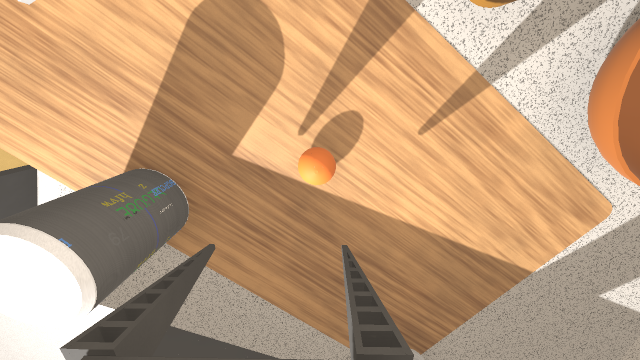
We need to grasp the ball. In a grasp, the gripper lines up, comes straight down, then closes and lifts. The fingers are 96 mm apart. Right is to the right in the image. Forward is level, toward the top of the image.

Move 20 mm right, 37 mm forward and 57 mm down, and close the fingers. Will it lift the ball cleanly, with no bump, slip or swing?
No.
